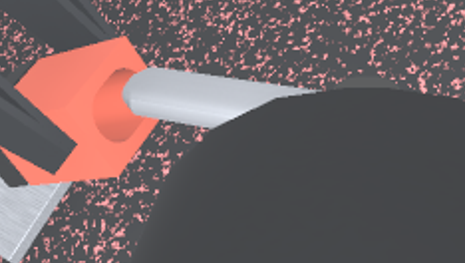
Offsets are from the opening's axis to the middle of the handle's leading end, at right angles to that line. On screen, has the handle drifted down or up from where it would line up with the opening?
Up
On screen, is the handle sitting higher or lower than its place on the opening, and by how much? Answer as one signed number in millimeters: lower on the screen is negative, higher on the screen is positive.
+3.4 mm
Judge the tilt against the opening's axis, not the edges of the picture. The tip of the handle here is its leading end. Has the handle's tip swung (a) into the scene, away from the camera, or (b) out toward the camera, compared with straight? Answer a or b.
b
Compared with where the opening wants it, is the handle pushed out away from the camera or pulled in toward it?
Pushed out
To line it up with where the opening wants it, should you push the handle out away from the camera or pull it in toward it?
Pull in
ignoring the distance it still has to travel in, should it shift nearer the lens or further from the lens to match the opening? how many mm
nearer the lens, 3.2 mm
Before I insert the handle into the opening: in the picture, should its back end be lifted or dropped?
Lifted
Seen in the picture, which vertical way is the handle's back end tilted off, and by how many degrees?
Down, 17°
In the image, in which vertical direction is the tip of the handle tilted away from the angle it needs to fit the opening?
Up
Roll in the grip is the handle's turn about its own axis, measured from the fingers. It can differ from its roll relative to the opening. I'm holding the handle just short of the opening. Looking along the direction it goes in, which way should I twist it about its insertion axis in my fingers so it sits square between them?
Clockwise
